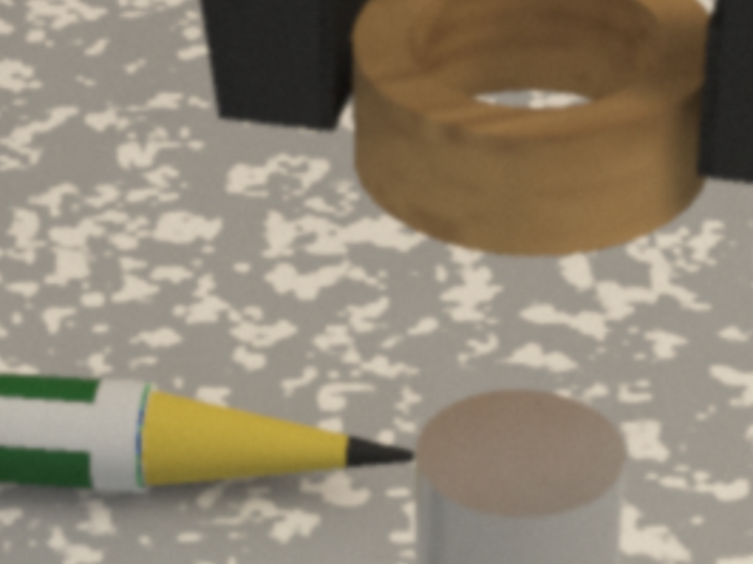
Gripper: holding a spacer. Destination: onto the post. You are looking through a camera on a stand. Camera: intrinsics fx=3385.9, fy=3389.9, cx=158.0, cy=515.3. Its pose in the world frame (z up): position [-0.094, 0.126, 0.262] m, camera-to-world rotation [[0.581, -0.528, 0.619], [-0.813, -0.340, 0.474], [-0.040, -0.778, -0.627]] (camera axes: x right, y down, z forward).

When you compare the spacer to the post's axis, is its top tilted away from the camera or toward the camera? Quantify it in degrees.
0°

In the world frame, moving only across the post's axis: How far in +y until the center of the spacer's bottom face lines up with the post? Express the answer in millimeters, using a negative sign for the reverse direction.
-0.4

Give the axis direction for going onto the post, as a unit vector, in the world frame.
[0.00, 0.00, -1.00]

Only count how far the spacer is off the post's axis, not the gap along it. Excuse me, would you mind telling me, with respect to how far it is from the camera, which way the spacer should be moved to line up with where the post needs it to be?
Nearer the camera

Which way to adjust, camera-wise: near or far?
Near.

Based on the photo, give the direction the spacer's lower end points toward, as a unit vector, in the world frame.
[0.00, 0.00, -1.00]

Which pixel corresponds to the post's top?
[520, 452]

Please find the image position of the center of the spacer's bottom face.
[531, 157]

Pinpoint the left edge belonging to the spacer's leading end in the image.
[353, 153]

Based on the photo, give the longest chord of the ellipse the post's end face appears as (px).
209 px

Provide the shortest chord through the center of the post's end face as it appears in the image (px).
127 px

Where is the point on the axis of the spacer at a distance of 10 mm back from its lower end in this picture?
[534, 61]

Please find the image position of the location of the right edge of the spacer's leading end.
[710, 162]

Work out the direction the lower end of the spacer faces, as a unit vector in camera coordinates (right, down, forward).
[0.04, 0.78, 0.63]

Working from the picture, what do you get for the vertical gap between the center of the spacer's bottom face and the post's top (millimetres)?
32.6 mm

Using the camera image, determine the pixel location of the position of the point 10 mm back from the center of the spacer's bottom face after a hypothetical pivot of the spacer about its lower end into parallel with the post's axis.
[534, 61]

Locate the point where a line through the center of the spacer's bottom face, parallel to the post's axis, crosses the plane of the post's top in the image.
[521, 446]
